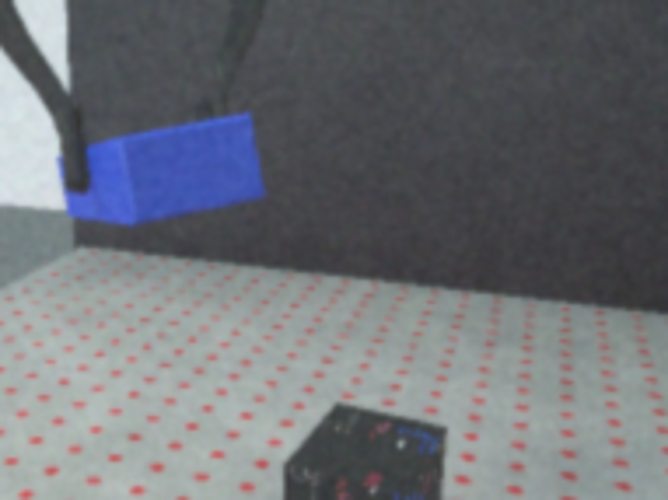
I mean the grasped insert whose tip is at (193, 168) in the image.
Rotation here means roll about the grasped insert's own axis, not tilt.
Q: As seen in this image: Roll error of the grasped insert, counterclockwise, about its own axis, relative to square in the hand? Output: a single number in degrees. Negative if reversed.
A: 8
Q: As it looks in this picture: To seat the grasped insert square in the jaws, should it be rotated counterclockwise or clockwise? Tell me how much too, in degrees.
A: 8° clockwise
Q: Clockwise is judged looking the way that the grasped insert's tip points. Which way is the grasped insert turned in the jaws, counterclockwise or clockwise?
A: Clockwise
